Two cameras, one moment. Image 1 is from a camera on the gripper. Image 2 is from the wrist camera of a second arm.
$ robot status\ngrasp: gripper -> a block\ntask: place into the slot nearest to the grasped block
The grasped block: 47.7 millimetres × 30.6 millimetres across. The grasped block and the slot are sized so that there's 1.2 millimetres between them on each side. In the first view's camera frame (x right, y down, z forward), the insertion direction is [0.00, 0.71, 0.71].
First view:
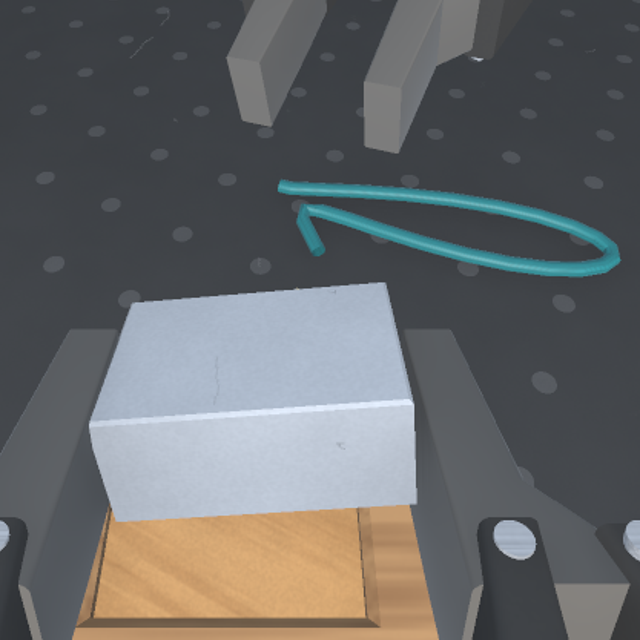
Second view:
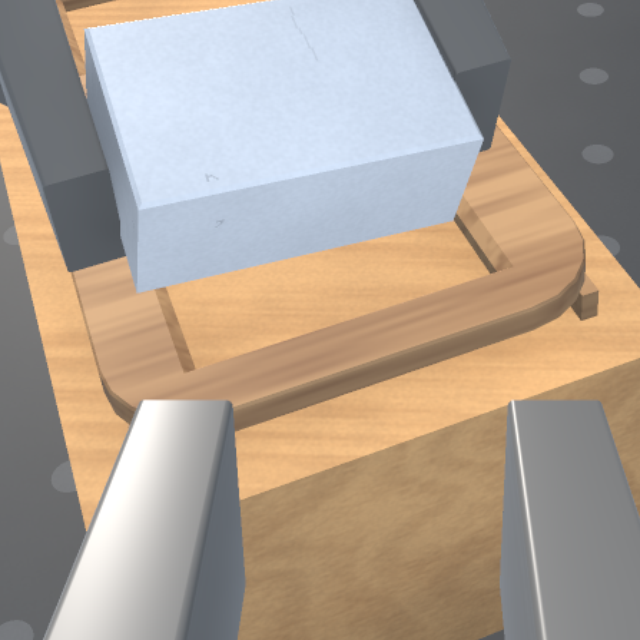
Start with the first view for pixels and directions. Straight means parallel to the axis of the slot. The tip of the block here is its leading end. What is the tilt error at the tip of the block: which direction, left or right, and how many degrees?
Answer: Right, 4.3°
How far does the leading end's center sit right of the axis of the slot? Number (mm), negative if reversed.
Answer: 7.6
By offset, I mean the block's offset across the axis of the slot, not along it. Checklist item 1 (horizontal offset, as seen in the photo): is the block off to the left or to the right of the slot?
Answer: Right
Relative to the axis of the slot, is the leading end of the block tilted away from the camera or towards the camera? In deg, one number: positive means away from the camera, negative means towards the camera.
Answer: -19.8
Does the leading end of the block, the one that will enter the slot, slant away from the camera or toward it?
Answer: toward
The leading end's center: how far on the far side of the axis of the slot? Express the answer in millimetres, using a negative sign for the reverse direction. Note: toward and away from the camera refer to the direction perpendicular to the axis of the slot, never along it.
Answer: 4.8
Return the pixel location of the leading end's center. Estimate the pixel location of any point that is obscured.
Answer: (267, 440)
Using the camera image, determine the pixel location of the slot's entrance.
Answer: (232, 516)
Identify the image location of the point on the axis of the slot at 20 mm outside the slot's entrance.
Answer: (227, 476)
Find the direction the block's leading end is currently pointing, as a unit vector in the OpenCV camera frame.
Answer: [0.11, 0.90, 0.43]
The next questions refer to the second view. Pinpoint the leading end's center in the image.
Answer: (270, 172)
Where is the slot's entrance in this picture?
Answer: (316, 245)
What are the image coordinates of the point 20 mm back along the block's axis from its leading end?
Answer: (283, 88)
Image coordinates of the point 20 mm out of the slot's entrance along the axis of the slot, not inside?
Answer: (304, 149)
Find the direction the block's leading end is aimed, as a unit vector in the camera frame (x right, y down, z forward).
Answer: [-0.17, 0.60, 0.78]
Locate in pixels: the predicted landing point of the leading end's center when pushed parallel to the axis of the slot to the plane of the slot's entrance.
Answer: (286, 279)
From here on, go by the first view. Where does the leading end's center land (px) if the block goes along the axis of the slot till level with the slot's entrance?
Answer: (268, 487)
